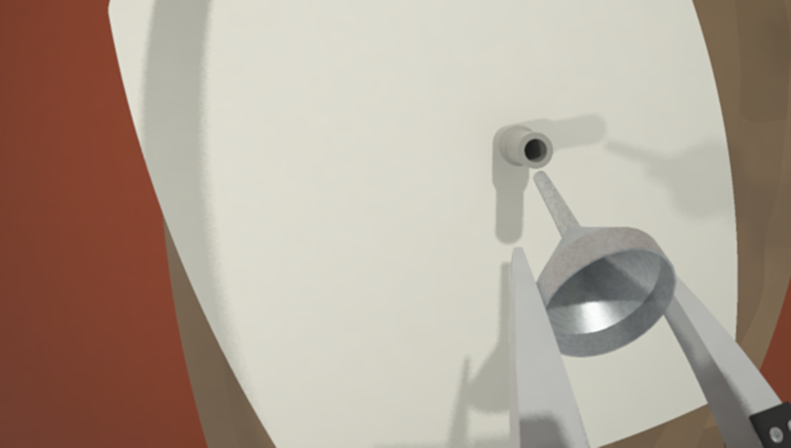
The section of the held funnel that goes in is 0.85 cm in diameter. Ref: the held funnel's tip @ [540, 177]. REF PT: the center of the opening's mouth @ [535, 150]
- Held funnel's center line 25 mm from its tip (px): [556, 206]
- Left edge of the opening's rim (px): [524, 150]
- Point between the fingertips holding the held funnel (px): [580, 253]
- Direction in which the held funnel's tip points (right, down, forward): [0.01, -0.56, 0.83]
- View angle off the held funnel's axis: 33°
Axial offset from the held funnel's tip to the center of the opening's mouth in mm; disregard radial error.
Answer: Hard to tell when looking along the axis: roughly 10 to 32 mm. A look from the side would help.
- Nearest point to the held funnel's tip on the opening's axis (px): [542, 152]
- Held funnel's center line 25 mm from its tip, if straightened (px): [555, 185]
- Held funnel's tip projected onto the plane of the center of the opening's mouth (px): [533, 173]
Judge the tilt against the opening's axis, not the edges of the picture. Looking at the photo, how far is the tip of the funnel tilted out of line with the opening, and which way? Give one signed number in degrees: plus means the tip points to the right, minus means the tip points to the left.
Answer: -4°
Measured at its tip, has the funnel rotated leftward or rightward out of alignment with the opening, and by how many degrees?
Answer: Leftward, 4°
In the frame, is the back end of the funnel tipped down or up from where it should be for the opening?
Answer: down
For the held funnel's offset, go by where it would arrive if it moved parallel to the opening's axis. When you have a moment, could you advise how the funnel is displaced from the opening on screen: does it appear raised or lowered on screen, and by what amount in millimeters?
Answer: Lowered, 11 mm
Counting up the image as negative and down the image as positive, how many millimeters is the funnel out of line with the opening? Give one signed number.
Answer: +11 mm
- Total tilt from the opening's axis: 20°
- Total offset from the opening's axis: 11 mm
